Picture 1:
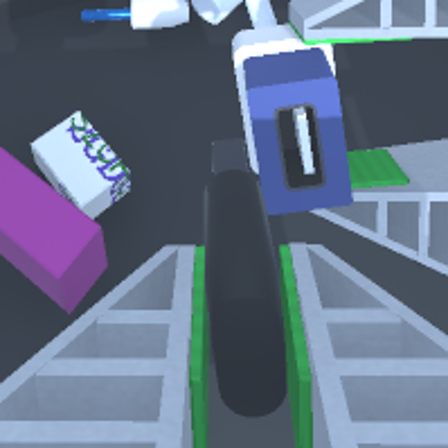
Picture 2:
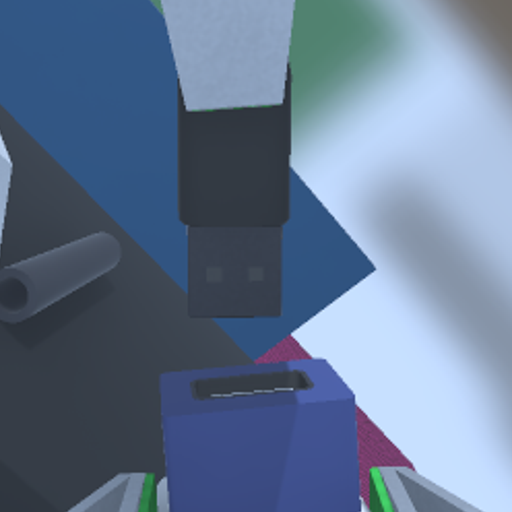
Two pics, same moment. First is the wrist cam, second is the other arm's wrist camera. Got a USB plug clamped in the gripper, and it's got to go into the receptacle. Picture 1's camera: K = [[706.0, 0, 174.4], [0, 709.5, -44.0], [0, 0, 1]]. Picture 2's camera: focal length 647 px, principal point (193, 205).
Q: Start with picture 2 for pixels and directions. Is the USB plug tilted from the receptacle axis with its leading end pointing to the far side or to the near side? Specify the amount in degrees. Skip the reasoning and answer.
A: 1° to the far side
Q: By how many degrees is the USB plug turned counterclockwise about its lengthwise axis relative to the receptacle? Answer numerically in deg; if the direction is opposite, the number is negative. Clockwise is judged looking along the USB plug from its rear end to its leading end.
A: -3
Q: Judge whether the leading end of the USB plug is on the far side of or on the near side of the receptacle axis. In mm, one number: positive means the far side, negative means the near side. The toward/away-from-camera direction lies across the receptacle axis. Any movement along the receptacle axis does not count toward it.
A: 10.4
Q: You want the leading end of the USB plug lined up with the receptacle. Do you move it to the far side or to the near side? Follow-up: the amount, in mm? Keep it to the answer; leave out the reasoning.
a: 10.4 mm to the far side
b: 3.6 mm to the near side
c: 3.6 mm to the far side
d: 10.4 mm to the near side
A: d
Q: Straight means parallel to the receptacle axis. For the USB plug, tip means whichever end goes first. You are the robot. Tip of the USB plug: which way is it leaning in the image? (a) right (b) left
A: b
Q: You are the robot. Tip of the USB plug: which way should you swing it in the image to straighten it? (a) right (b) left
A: a
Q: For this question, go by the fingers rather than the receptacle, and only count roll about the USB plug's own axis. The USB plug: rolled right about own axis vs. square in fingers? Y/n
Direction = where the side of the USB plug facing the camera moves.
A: yes
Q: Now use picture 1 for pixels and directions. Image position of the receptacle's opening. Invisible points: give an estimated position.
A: (300, 147)
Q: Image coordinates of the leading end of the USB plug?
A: (231, 178)
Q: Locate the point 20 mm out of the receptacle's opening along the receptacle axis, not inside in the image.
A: (319, 225)
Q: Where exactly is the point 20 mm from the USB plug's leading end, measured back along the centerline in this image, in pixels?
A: (239, 256)
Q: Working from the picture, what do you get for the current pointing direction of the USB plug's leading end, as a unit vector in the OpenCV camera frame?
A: [0.04, -0.14, 0.99]
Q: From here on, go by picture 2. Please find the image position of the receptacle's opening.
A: (250, 384)
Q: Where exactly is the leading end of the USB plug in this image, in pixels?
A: (233, 313)
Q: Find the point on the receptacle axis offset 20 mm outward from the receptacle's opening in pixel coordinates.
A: (239, 213)
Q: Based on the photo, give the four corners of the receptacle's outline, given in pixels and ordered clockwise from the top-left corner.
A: (194, 381), (299, 371), (310, 387), (197, 398)
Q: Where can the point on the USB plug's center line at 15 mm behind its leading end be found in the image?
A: (233, 199)
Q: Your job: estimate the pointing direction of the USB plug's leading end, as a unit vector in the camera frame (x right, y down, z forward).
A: [0.00, 0.99, 0.12]
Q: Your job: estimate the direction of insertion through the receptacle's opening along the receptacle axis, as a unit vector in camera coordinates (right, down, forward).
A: [0.07, 0.99, 0.09]
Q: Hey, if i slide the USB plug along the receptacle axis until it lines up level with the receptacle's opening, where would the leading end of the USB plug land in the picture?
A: (236, 355)
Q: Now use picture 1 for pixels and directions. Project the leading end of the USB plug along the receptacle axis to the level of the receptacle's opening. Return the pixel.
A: (231, 158)
